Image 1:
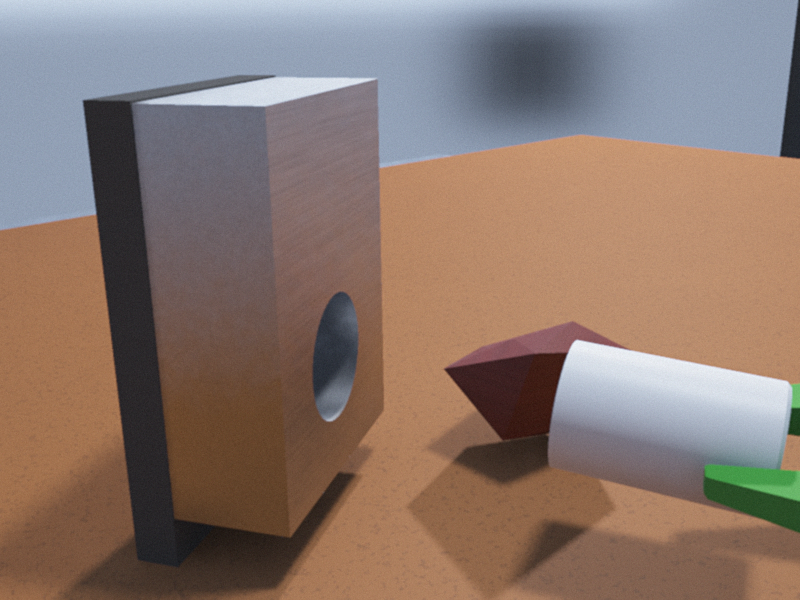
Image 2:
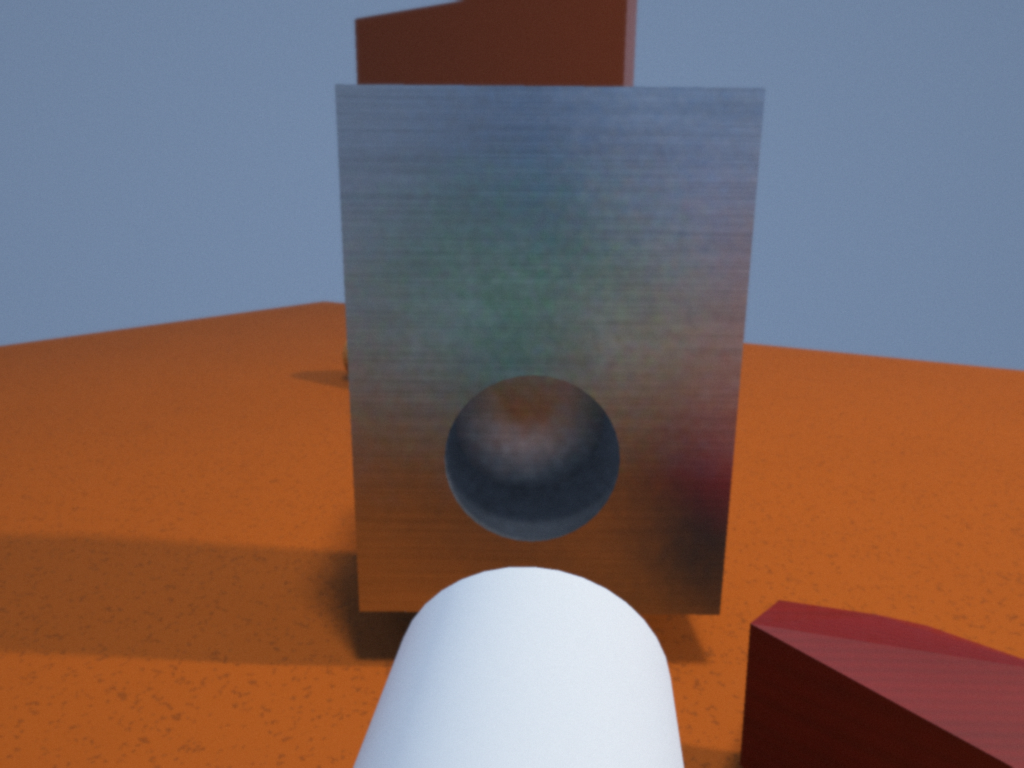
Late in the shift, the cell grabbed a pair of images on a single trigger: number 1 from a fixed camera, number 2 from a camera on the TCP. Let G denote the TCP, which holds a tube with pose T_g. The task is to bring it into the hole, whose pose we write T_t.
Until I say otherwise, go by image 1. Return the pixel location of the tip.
(565, 403)
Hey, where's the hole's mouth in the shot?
(336, 356)
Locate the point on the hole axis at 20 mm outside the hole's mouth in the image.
(412, 363)
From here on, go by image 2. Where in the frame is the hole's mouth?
(532, 460)
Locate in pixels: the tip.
(531, 686)
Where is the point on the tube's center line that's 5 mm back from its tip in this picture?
(527, 720)
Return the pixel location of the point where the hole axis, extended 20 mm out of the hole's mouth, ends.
(534, 503)
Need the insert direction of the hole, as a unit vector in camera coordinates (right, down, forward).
[0.00, -0.24, 0.97]
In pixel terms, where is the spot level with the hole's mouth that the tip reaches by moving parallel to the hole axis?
(524, 489)
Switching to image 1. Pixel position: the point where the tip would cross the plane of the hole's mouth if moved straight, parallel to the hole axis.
(335, 378)
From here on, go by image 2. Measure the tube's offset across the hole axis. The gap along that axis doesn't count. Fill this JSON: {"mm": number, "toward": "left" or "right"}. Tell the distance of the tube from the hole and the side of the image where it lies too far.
{"mm": 2, "toward": "left"}
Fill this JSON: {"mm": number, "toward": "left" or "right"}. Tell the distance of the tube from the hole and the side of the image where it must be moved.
{"mm": 2, "toward": "right"}
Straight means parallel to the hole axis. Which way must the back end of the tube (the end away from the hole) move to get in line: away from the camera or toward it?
Toward it
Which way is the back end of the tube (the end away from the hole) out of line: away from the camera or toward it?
Away from the camera
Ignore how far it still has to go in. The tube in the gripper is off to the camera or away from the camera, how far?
Away from the camera, 6 mm.
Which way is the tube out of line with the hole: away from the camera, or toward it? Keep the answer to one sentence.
It is out of line away from the camera.
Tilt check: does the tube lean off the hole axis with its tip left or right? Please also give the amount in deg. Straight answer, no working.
Right, 6°
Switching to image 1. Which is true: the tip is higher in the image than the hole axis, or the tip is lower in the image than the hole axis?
Lower
